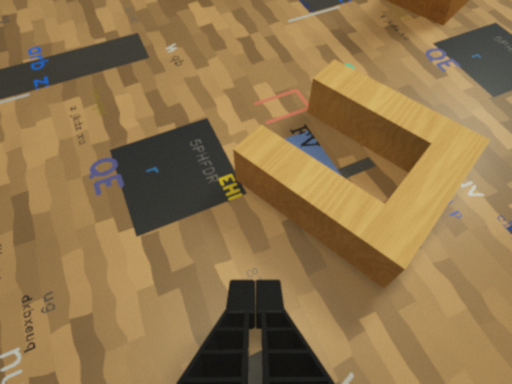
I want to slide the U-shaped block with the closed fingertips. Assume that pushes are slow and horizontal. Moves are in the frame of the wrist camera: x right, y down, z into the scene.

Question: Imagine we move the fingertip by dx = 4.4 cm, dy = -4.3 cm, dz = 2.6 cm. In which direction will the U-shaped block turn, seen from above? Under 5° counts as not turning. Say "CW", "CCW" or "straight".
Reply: straight
